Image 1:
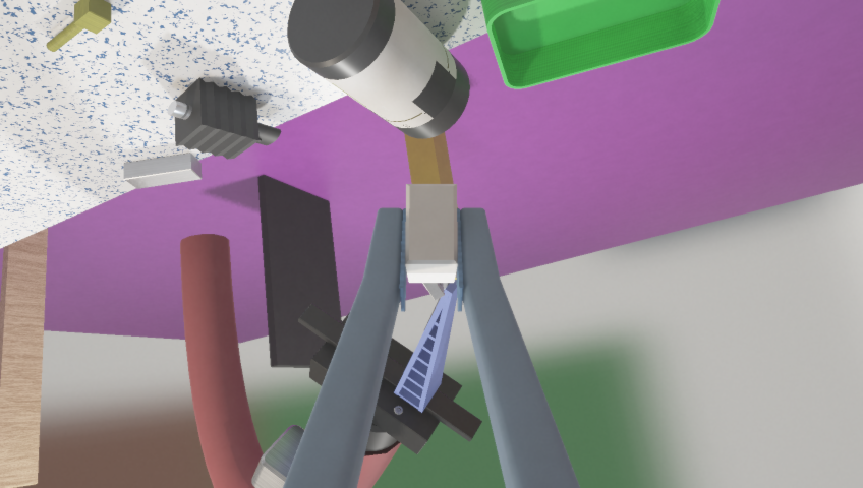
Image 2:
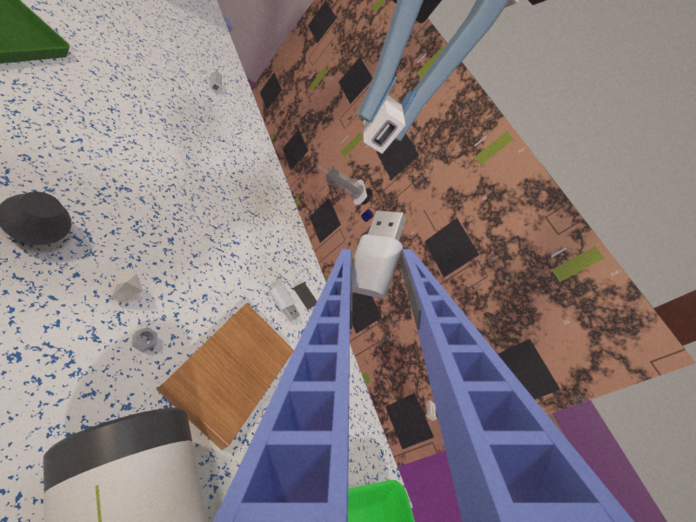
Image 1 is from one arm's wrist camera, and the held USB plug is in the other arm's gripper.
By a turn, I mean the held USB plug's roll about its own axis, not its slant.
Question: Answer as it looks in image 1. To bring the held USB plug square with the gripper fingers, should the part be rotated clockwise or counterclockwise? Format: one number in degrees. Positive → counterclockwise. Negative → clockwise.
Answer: +28
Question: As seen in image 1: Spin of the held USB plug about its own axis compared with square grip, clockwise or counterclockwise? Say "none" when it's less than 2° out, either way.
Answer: clockwise
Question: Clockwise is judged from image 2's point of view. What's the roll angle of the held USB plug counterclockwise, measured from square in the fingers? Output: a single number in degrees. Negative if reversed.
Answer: +28
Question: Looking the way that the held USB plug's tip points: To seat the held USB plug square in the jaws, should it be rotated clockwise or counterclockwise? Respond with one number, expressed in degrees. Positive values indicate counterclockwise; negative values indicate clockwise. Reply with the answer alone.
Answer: -28
